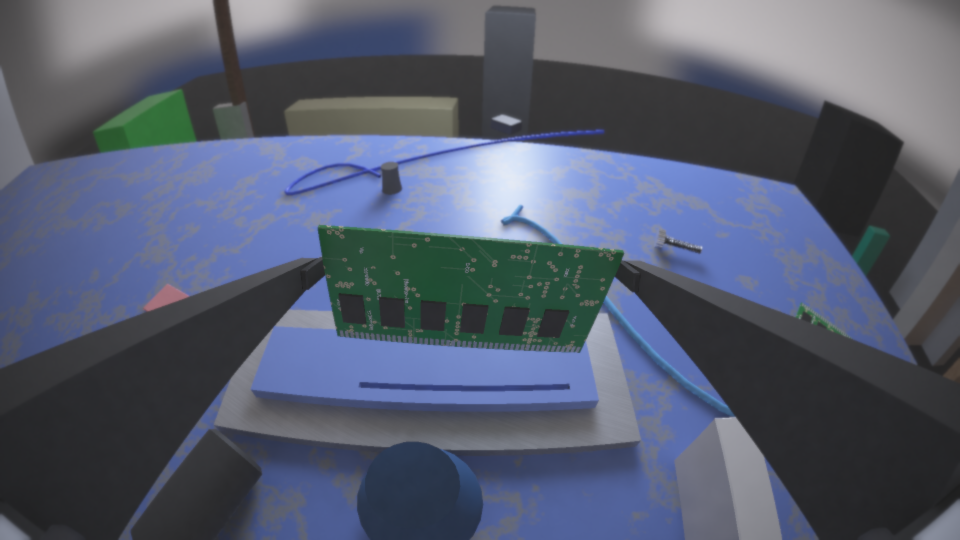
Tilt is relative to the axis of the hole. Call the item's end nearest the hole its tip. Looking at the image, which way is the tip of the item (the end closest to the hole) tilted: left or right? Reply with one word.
left
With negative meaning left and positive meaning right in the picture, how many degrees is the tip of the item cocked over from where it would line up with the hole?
-5°
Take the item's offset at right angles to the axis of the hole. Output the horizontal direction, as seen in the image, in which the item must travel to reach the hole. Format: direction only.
right
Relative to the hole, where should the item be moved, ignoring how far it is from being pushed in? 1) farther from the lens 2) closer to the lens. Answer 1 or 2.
1
